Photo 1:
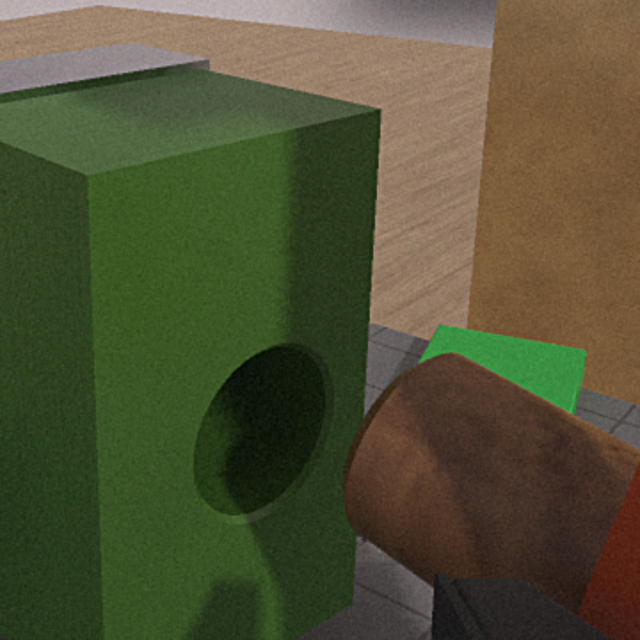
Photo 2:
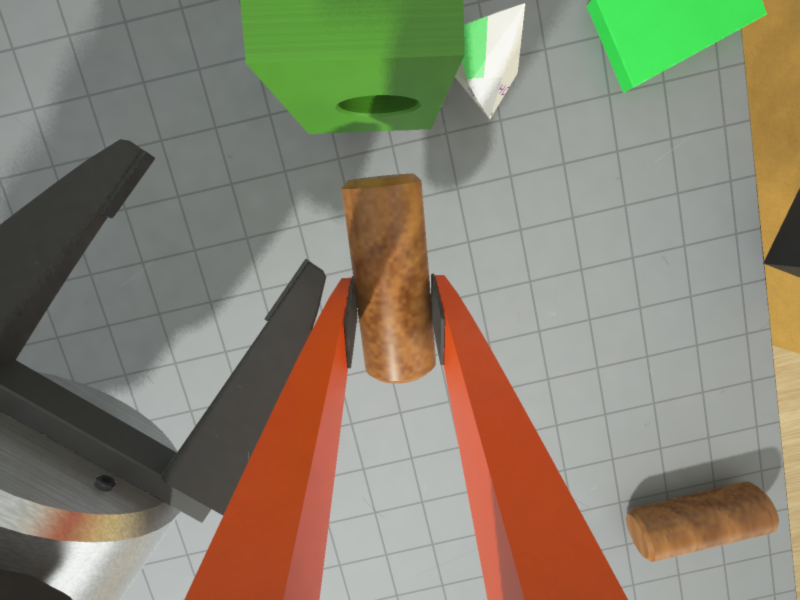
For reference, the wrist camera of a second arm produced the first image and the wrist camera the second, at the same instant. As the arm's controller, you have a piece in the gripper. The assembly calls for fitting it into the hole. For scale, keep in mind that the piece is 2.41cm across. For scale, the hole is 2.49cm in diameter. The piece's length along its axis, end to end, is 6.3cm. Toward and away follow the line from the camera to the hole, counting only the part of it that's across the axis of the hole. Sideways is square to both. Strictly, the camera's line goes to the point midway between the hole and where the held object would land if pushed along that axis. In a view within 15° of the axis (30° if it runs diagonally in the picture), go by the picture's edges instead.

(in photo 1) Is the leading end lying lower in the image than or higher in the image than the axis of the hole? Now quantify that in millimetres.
higher, 8 mm
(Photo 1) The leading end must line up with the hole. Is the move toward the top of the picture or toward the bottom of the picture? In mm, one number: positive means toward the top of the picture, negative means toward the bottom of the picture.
-8
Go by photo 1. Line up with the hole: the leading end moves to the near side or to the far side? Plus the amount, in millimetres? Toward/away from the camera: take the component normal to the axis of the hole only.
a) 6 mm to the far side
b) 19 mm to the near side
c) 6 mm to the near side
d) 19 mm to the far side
a
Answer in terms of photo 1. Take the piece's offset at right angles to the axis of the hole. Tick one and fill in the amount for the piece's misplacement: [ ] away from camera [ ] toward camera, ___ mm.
Toward camera, 6 mm
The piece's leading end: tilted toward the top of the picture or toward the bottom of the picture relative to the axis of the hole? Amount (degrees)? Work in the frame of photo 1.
up, 4°
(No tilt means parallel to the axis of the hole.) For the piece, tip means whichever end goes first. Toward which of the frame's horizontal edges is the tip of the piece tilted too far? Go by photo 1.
Toward the top edge
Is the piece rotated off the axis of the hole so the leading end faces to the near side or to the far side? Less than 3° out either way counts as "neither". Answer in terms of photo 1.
near side
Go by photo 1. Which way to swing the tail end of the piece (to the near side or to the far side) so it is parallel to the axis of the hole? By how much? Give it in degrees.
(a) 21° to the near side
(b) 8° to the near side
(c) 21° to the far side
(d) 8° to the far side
b
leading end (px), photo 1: (398,436)
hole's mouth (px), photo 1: (267,434)
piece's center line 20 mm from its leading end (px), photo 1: (551,532)
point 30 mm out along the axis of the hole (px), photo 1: (446,539)
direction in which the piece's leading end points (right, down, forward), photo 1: [-0.65, -0.36, 0.67]
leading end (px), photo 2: (380,177)
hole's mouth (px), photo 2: (378,106)
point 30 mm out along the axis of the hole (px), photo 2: (383,205)
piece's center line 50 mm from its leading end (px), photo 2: (397,332)
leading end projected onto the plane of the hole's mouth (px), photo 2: (377,98)
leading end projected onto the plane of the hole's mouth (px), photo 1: (267,368)
